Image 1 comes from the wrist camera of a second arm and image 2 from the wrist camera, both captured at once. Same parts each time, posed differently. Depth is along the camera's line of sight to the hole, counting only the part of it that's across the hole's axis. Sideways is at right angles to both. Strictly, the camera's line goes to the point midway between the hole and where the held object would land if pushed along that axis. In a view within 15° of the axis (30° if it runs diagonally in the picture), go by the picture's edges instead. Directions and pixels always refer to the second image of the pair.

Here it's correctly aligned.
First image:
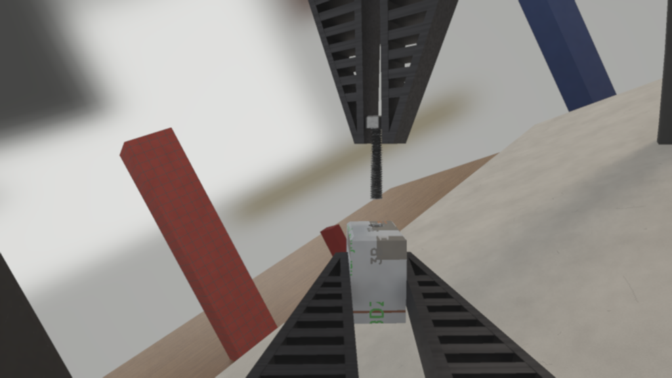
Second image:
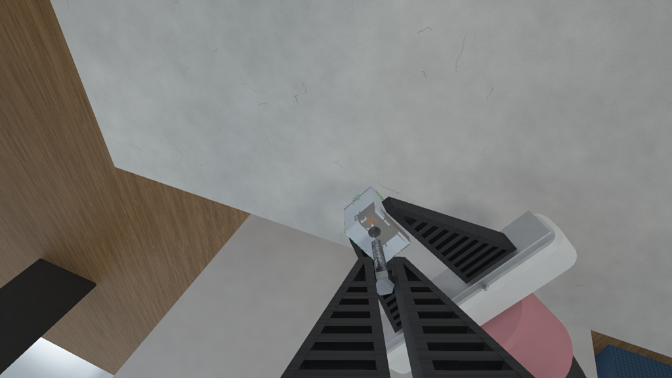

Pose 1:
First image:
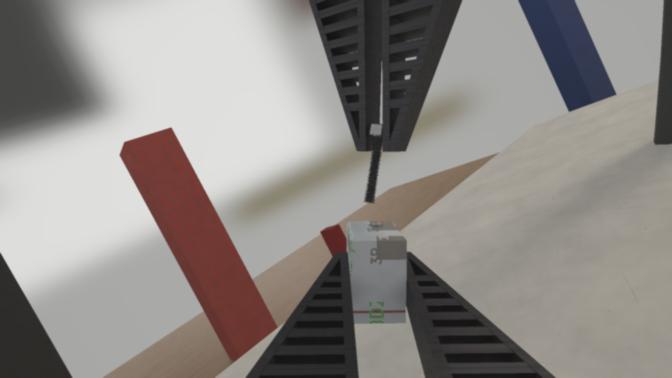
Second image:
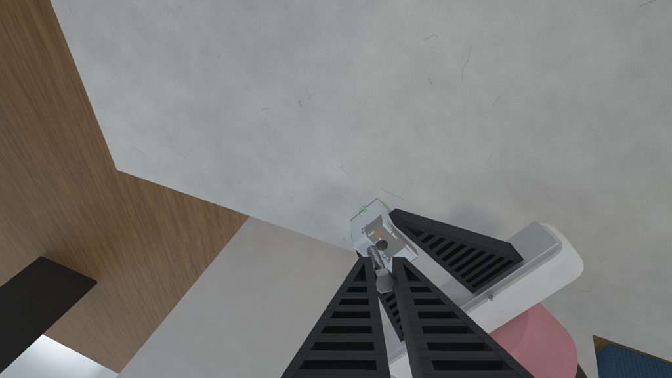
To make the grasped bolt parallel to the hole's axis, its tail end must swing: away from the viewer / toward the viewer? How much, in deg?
8 degrees away
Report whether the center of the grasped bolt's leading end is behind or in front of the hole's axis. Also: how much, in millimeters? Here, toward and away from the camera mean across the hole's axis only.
3.4 mm in front
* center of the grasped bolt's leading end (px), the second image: (372, 250)
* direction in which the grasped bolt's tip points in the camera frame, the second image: [-0.05, -0.24, 0.97]

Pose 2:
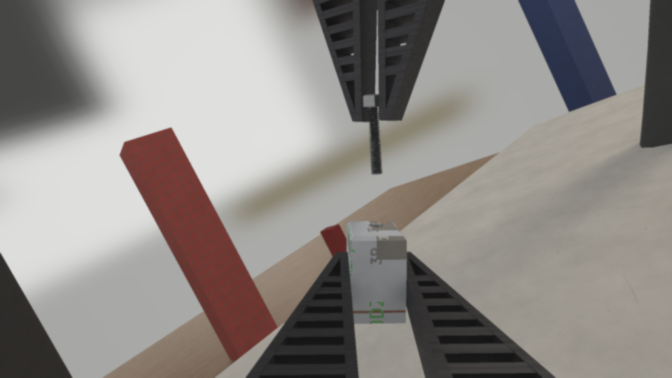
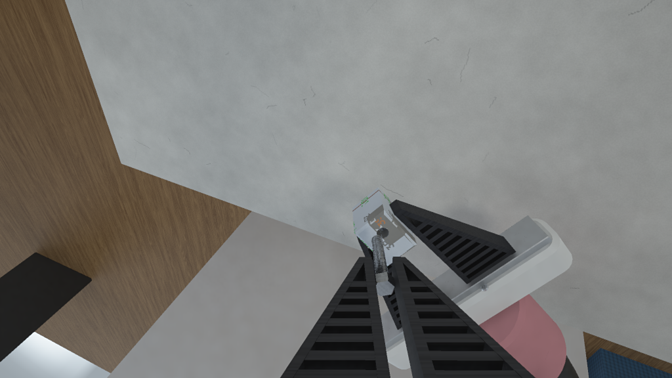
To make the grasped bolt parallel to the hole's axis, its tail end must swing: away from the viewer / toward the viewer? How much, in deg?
6 degrees toward
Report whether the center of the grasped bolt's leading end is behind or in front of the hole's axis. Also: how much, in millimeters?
8.4 mm in front
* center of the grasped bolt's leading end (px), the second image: (376, 239)
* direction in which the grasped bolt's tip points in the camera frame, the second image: [0.02, -0.46, 0.89]

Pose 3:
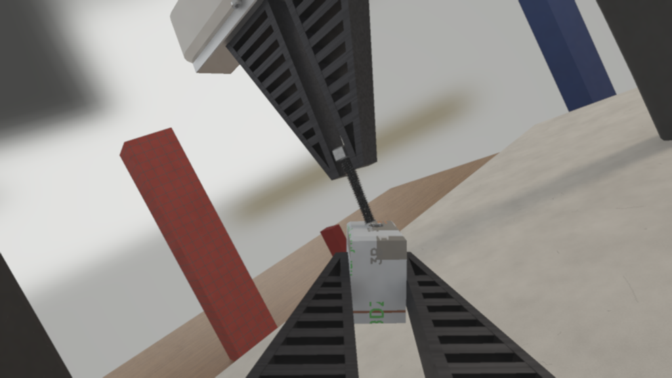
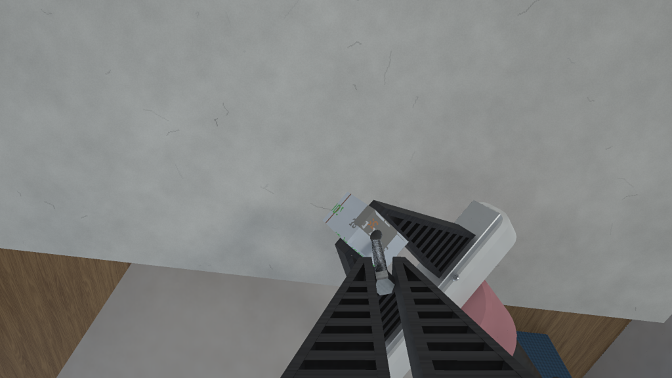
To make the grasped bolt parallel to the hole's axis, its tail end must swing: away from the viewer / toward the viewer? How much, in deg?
13 degrees away
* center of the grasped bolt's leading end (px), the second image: (376, 243)
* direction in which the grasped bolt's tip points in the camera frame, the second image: [0.02, -0.37, 0.93]

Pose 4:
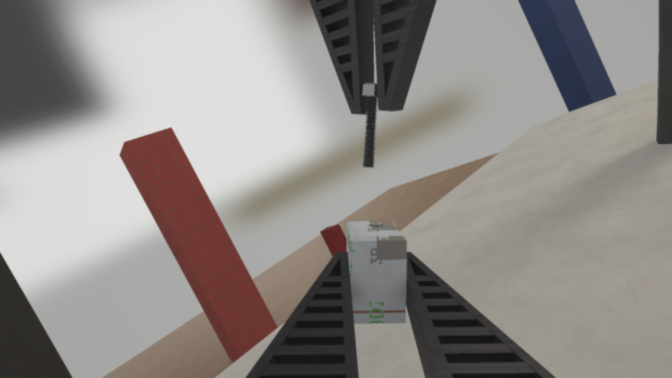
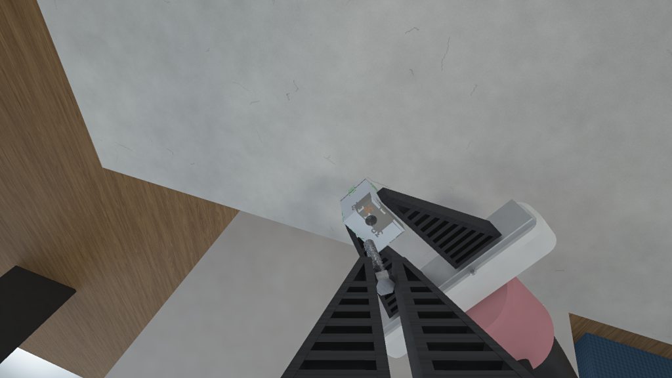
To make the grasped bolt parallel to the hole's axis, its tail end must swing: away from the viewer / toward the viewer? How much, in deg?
1 degree toward
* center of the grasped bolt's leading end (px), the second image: (368, 243)
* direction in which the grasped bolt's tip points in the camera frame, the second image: [-0.10, -0.37, 0.92]

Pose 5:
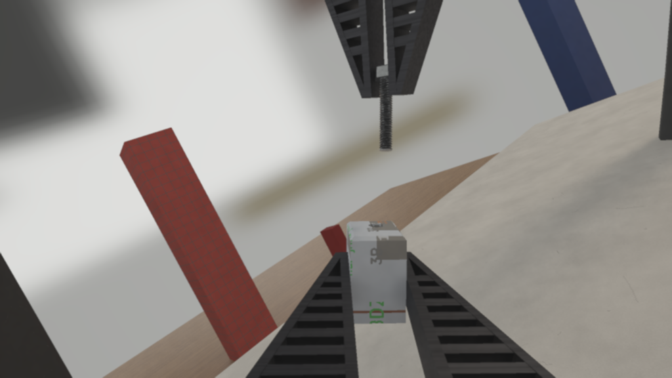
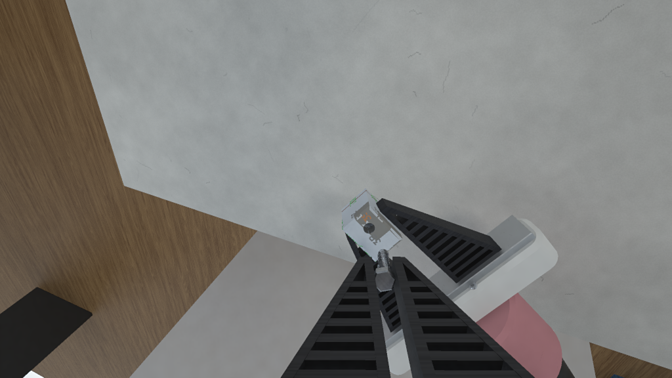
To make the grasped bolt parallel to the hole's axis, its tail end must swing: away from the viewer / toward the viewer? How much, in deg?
10 degrees away
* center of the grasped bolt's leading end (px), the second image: (383, 254)
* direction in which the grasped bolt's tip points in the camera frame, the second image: [0.13, -0.15, 0.98]
